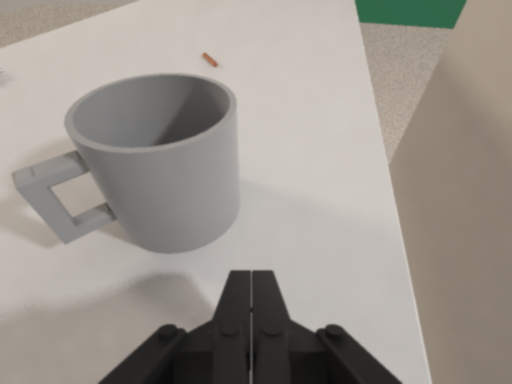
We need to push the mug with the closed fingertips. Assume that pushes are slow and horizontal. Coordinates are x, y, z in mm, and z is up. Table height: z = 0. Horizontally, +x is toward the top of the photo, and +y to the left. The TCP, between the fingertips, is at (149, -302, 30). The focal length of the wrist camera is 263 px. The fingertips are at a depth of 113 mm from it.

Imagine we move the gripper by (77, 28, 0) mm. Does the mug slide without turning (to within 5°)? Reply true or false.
false

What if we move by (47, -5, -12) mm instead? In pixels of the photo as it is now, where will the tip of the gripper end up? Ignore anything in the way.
(261, 226)

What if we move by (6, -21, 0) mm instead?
(297, 283)

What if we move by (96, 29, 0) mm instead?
(211, 158)

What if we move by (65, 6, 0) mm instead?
(243, 189)

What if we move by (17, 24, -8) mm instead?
(204, 270)

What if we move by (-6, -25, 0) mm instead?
(311, 311)

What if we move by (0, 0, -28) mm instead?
(252, 320)
